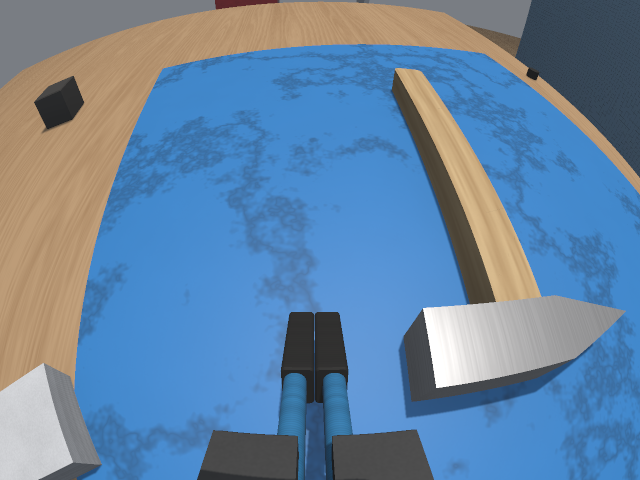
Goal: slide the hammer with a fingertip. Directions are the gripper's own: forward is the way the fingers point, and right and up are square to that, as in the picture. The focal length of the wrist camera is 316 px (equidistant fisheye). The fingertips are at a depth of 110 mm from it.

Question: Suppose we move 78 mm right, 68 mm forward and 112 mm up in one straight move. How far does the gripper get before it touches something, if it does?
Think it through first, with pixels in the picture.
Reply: Path of the gripper's tip: [314, 327] to [454, 72]
Height above the table: 14 mm to 59 mm
Nothing is in the way.
Answer: All the way

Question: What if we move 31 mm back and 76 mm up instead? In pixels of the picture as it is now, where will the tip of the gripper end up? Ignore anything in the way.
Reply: [314, 78]

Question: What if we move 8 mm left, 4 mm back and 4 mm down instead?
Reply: [291, 343]
